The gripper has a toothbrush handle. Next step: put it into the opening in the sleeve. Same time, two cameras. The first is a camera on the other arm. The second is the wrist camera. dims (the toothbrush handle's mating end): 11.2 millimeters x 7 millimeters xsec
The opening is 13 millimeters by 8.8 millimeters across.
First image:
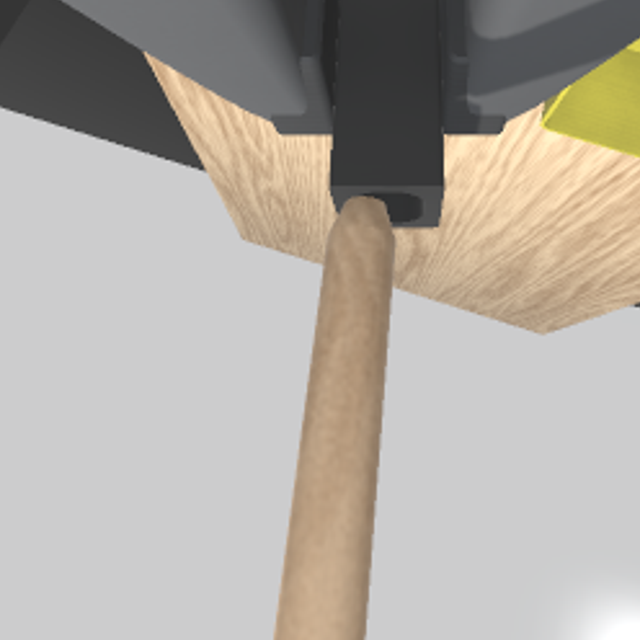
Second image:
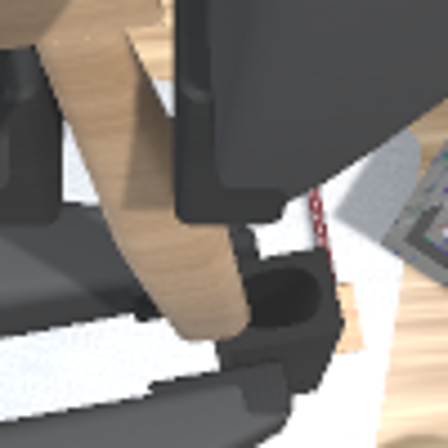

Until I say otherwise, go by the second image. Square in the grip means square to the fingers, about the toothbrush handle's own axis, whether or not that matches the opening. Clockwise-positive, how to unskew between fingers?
+6.7°
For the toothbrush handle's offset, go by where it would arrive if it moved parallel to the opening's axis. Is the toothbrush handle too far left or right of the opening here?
left
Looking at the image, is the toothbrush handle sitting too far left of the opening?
Yes
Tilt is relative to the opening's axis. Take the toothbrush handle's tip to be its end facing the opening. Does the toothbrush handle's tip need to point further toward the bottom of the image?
Yes
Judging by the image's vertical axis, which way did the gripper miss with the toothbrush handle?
Down
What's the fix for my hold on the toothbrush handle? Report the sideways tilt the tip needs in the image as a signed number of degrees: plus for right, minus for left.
-4.2°
